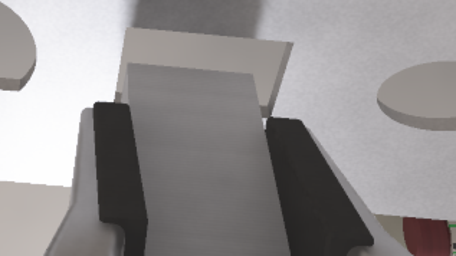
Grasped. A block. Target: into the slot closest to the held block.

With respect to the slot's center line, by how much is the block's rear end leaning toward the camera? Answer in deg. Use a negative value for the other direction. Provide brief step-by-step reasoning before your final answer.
Tip at (184, 90)
30 mm back along its center line: (200, 235)
If it were straight, that would be at (199, 236)
The difference has a component of 0.8 px toward the camera
At about 3.87 px/mm, that's 0.8 / 3.87 = 0.2 mm
Its rear end leans asin(0.2 / 30) = 0° that way
Answer: 0

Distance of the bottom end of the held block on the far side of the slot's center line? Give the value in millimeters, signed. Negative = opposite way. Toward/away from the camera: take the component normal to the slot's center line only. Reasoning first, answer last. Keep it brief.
Tip at (184, 90), slot at (200, 74)
Gap along the axis ≈ 2.3 mm
Pushed straight in, it lands at (183, 81)
Its miss has a component of 5.5 px away from the camera
Scale that way ≈ 3.7 px/mm
Offset = 5.5 / 3.7 = 1.5 mm
Answer: 1.5

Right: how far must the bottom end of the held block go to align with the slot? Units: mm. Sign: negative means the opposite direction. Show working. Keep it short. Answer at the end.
Tip at (184, 90), slot at (200, 74)
Gap along the axis ≈ 2.3 mm
Pushed straight in, it lands at (183, 81)
Its miss has a component of 17.9 px left
Scale that way ≈ 5.22 px/mm
Offset = 17.9 / 5.22 = 3.4 mm
Answer: 3.4
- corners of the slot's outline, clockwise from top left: (125, 26), (294, 42), (270, 118), (113, 104)
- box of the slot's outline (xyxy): [113, 26, 294, 118]
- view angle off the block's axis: 47°
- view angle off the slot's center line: 47°
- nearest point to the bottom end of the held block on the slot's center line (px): (201, 83)
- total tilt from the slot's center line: 0°
